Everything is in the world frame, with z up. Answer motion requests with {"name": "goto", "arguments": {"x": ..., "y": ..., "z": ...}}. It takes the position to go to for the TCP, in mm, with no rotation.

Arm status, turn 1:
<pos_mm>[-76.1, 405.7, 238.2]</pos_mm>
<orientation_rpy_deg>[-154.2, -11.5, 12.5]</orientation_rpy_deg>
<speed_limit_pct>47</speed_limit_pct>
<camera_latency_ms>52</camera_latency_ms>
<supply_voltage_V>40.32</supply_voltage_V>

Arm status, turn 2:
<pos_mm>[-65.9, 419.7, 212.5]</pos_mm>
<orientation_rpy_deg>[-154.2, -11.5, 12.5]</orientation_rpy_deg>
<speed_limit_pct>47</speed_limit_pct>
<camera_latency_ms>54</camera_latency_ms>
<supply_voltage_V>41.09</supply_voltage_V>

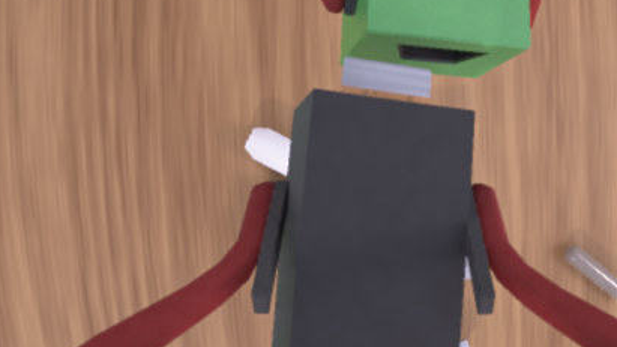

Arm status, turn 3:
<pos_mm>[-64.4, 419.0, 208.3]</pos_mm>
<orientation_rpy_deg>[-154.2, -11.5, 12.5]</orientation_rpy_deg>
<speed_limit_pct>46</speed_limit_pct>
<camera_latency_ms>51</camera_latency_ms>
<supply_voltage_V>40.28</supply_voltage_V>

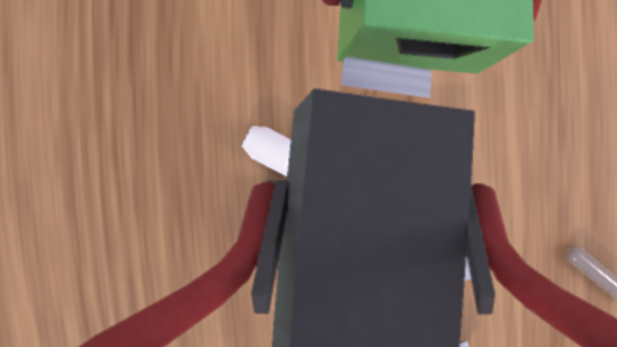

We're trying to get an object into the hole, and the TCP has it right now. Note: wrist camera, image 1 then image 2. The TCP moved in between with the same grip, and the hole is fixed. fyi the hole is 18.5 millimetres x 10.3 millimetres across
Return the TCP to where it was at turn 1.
{"name": "goto", "arguments": {"x": -76.1, "y": 405.7, "z": 238.2}}
